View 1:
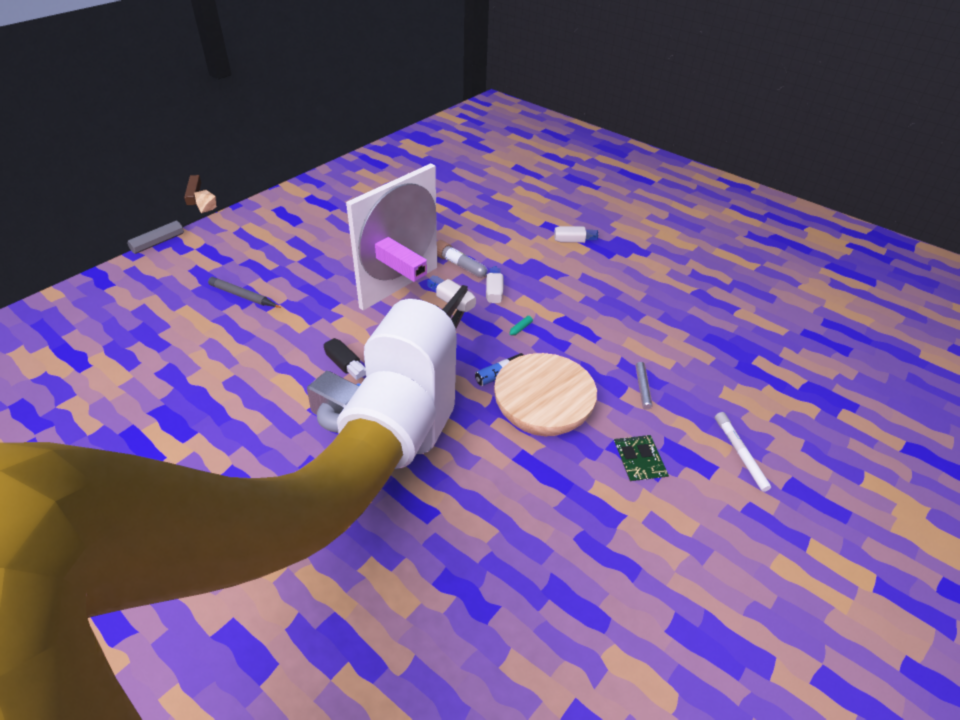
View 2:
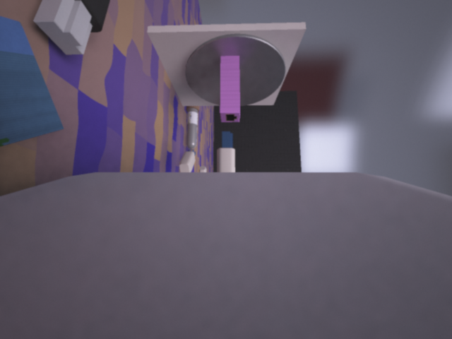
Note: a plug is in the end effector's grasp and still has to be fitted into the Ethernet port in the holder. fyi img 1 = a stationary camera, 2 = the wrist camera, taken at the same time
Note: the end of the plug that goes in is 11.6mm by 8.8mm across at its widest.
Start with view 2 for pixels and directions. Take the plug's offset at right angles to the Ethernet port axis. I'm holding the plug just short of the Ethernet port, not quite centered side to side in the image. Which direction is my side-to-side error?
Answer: Leftward.

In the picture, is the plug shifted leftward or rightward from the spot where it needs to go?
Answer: It's shifted leftward.
